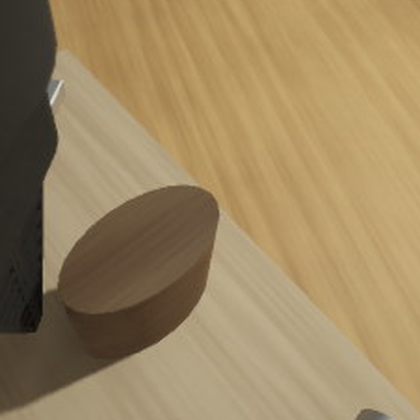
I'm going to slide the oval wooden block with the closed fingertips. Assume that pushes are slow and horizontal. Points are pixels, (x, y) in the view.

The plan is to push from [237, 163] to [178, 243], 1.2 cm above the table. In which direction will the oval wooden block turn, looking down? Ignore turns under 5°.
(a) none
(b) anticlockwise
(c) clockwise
a
